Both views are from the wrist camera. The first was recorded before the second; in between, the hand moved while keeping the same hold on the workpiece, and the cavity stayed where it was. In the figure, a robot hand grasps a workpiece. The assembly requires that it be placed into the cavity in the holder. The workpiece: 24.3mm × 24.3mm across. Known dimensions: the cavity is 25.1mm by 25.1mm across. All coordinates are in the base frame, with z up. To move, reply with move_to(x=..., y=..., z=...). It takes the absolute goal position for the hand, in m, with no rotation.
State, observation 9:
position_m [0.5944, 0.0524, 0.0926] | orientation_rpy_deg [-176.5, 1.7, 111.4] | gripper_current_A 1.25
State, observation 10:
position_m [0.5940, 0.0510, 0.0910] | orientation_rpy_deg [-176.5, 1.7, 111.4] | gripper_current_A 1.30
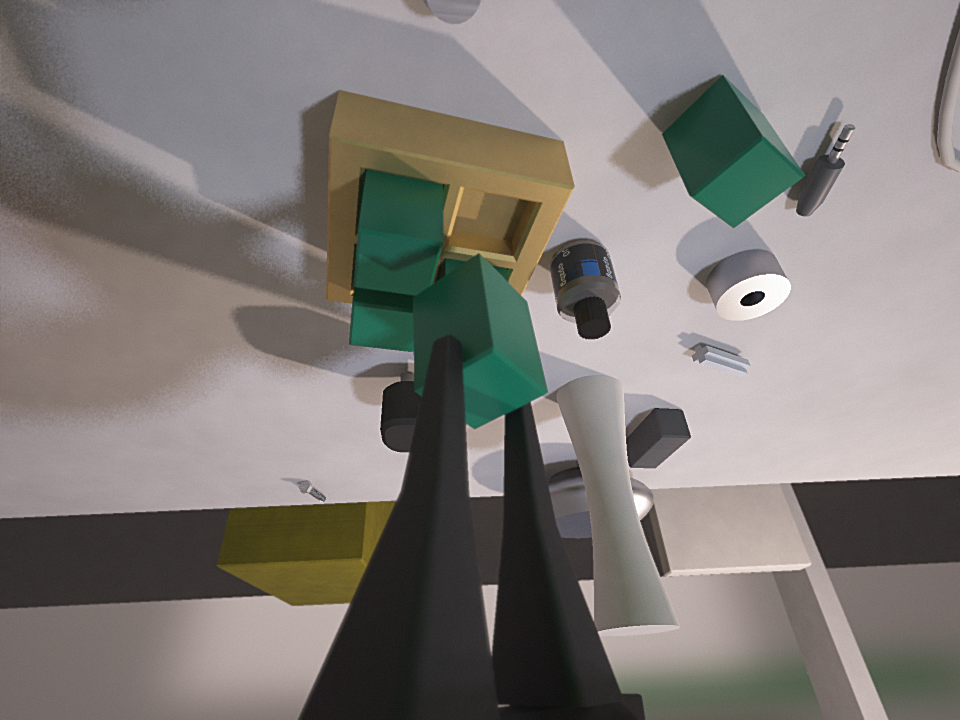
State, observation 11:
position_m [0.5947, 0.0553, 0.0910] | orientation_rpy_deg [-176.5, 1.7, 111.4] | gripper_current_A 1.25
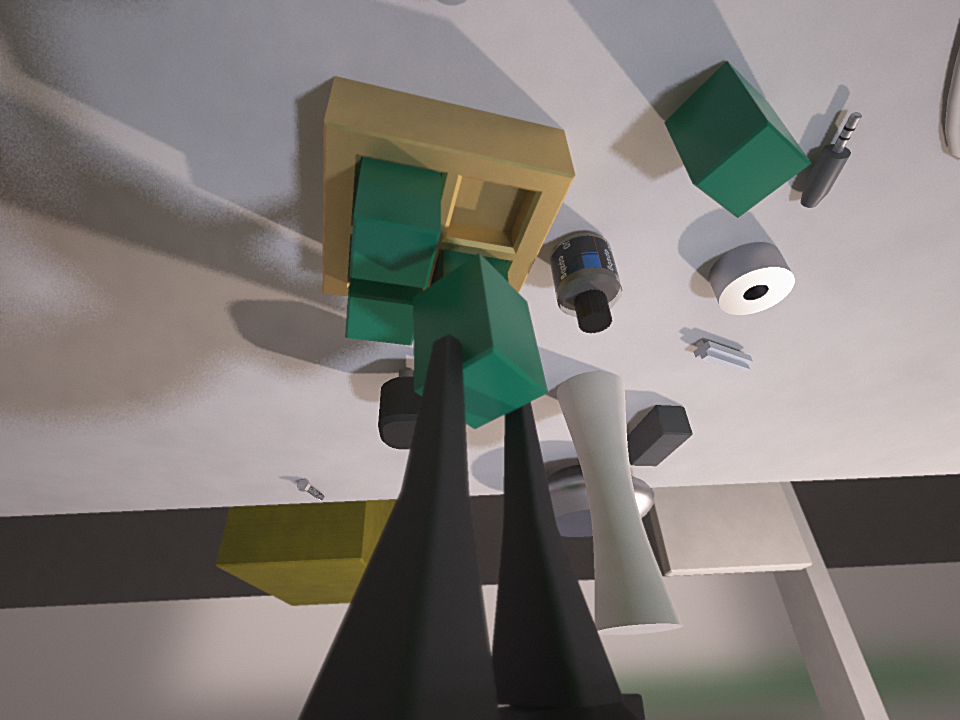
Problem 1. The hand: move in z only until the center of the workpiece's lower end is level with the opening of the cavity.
move_to(x=0.5947, y=0.0553, z=0.0540)

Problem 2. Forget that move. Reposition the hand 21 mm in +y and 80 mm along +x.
move_to(x=0.6747, y=0.0763, z=0.0910)

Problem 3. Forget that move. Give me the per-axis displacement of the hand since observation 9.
[0.0003, 0.0029, -0.0016]
